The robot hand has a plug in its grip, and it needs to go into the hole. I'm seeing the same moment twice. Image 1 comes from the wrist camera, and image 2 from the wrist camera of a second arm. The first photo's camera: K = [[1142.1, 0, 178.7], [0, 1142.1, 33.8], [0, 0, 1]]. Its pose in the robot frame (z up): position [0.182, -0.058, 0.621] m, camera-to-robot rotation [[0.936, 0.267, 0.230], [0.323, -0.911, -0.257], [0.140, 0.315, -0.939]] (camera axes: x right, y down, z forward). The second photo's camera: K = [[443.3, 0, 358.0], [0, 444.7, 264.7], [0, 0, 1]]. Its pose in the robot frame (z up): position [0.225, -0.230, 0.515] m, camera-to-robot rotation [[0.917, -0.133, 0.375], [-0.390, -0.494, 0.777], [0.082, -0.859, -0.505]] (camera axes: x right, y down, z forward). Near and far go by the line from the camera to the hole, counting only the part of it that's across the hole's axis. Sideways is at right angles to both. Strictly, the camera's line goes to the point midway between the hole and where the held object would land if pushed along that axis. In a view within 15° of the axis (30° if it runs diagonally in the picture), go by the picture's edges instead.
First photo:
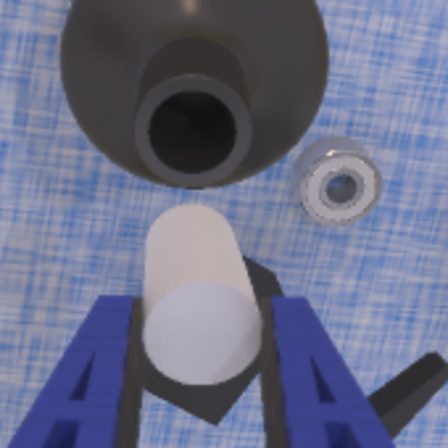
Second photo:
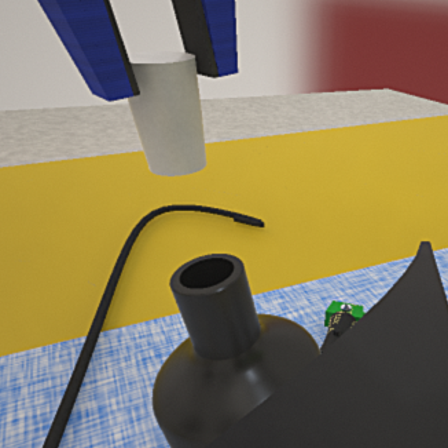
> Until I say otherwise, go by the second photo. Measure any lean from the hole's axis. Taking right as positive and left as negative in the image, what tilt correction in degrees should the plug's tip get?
6°

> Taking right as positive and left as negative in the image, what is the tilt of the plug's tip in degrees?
-6°

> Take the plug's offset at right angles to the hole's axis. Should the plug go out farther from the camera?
Yes

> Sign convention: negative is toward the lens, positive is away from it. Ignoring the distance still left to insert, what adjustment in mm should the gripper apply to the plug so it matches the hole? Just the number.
4

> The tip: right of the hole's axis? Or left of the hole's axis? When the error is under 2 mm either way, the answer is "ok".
ok

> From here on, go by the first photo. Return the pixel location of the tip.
(190,243)

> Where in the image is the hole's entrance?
(192,132)

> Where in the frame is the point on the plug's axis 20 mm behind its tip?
(201,323)

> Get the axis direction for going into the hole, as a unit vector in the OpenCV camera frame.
[0.02, -0.27, 0.96]

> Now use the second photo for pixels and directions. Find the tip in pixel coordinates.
(178,165)

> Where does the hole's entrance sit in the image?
(206,272)

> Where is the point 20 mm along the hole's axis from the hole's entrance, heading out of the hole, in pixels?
(185,206)

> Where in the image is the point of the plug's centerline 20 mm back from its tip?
(159,70)

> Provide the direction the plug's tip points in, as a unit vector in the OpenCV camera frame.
[-0.03, 0.83, 0.55]

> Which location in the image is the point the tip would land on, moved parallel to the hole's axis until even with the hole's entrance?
(214,279)

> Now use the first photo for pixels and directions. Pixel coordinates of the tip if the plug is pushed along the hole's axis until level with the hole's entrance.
(192,158)
